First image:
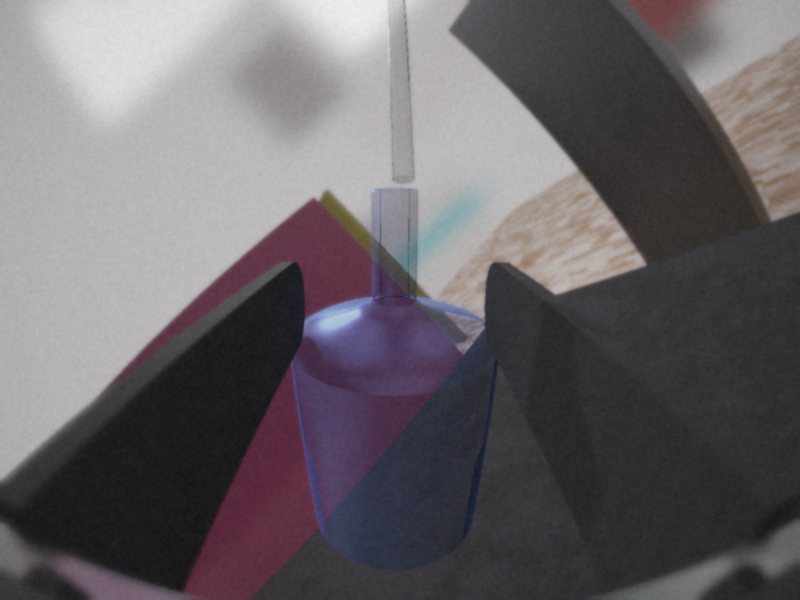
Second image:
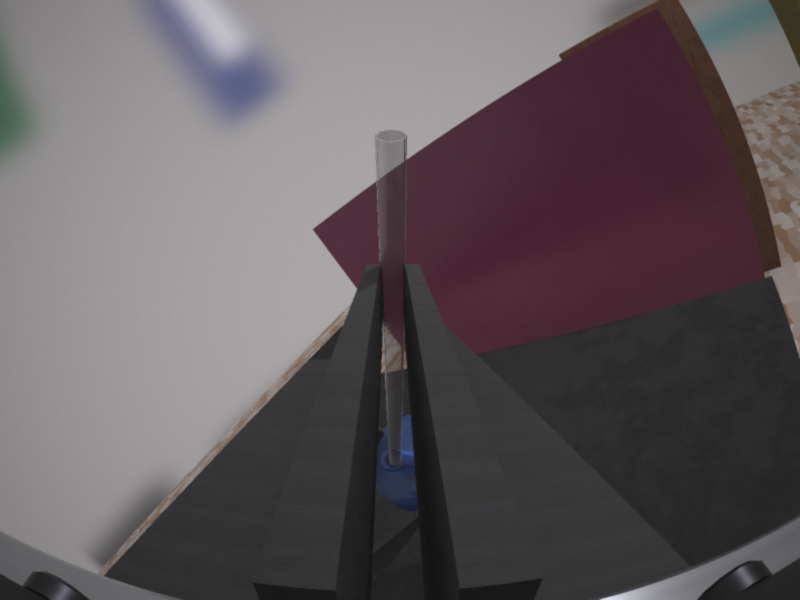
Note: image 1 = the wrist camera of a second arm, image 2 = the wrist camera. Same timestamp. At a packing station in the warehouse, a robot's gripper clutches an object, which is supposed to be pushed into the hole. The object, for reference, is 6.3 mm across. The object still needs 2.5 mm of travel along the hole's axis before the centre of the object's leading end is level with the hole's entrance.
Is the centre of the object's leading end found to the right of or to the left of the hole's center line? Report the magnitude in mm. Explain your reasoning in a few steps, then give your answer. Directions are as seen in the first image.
Tip at (403, 179), hole at (394, 189)
Gap along the axis ≈ 2.5 mm
Pushed straight in, it lands at (403, 188)
Its miss has a component of 8.6 px to the right
Scale that way ≈ 3.73 px/mm
Offset = 8.6 / 3.73 = 2.3 mm
=> Right, 2.3 mm

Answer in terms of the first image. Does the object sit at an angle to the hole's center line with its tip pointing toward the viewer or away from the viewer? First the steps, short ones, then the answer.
If it were straight, the object would be seen about 87° from end-on
It's seen about 113° from end-on
Its rear end leans 113 - 87 = 26° away from the viewer, so its tip points toward the viewer
=> Toward

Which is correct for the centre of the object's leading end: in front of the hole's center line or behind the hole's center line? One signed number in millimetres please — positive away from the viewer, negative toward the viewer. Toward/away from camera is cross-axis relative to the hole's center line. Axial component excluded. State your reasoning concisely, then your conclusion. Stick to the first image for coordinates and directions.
The first image: tip at (403, 179), hole at (394, 189)
The second image: tip at (395, 460), hole at (391, 460)
Let g be the gap along the axis, d the offset away from the first image's camera, and s the offset to the right in the first image
s ≈ 2.3 mm
In the first image it looks 2.7 mm out along the axis: 1.0 g + 0.08 d = 2.7
In the second image it looks 0.0 mm across the axis (down is positive): -0.73 d + 0.68 s = 0.0
Solving: g = 2.5 mm, d = 2.1 mm
=> 2.1

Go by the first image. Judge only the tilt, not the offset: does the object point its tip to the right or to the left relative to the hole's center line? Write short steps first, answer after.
Tip at (403, 179)
50 mm back along its center line: (398, 42)
If it were straight, that would be at (403, 3)
The difference has a component of 5.0 px to the left
At about 3.41 px/mm, that's 5.0 / 3.41 = 1.5 mm
Its rear end leans asin(1.5 / 50) = 2° that way, so its tip points to the right
=> Right
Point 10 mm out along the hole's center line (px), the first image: (394, 151)
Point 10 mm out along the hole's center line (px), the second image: (384, 459)
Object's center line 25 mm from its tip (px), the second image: (395, 441)
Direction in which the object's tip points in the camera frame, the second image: [0.01, 0.69, 0.73]
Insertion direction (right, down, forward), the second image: [0.35, 0.39, 0.85]
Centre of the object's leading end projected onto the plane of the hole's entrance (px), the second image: (397, 460)

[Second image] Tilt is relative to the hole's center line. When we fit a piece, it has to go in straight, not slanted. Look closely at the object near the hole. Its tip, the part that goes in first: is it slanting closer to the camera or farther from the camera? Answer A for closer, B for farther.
B

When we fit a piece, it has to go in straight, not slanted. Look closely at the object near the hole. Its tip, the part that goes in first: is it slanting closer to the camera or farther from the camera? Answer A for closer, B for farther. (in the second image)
B
